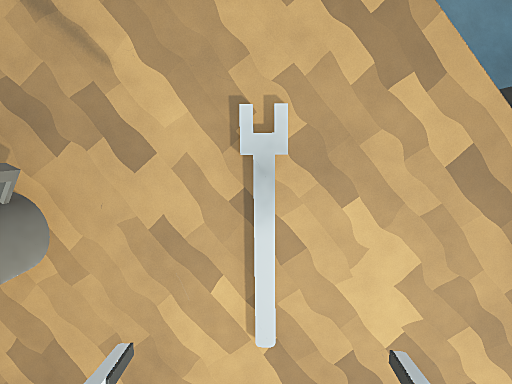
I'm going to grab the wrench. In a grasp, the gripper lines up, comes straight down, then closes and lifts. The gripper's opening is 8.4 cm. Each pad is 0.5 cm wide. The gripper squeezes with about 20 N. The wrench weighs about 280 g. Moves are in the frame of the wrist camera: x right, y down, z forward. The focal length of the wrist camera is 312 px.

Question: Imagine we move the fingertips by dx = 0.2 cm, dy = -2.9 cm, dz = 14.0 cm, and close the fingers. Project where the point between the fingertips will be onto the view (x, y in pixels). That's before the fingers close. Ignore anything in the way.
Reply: (260, 222)

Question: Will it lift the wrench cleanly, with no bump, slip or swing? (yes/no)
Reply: no

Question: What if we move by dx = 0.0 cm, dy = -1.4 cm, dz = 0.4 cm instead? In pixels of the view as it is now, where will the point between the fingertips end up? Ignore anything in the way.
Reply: (260, 305)

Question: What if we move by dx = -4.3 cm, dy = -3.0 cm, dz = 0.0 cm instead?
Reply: (130, 262)

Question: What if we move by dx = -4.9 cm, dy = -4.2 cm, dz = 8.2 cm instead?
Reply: (175, 210)

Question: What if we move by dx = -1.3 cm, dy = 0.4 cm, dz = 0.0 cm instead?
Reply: (219, 363)

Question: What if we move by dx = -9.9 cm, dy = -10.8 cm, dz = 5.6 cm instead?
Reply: (63, 83)

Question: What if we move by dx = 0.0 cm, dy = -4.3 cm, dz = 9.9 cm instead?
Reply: (258, 206)

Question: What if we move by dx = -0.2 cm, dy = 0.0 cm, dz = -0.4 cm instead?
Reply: (255, 358)

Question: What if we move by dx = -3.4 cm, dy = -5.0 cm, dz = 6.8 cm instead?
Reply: (196, 197)
